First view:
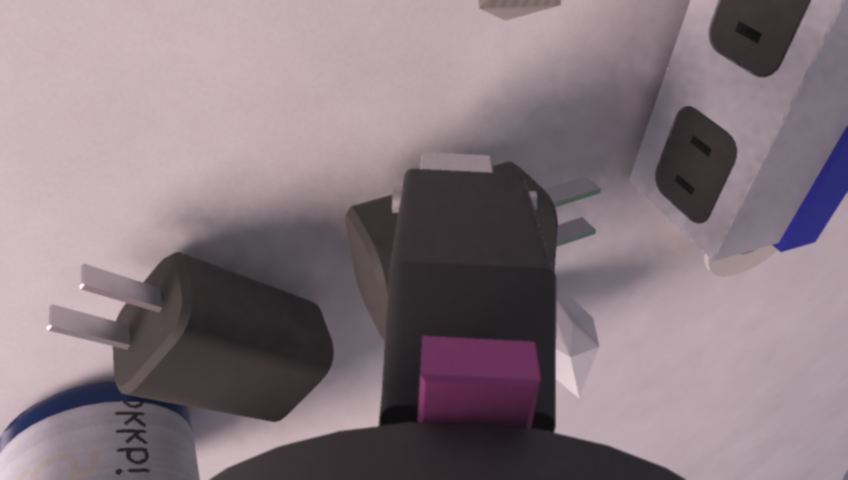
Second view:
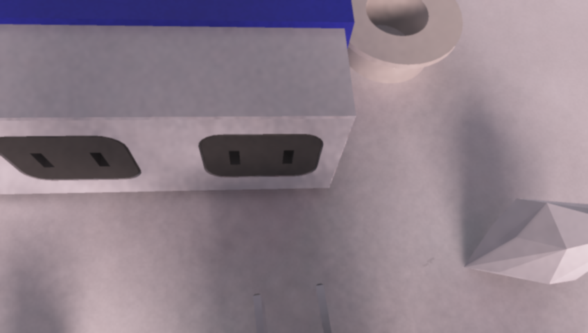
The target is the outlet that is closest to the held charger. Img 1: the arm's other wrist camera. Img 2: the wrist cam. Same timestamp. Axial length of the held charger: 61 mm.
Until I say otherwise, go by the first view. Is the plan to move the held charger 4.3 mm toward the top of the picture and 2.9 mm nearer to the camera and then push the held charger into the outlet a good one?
Not yet. Tilt the held charger's back end 4° toward the top of the picture and 3° nearer to the camera, pivoting on its tip. Turn it 7° clockwise, as seen from its back end. Then make that move, and guide it straight in.
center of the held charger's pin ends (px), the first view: (592, 205)
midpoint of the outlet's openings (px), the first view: (692, 165)
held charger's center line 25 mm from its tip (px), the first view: (505, 232)
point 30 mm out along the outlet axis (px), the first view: (598, 186)
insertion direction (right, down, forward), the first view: [0.92, -0.21, 0.32]
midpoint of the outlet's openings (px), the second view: (261, 157)
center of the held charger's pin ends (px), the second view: (288, 290)
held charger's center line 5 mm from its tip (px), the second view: (292, 316)
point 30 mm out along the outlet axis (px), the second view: (264, 286)
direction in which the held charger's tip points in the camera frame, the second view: [-0.15, -0.89, 0.43]
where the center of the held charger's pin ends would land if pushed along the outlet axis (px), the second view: (282, 155)
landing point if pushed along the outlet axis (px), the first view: (688, 182)
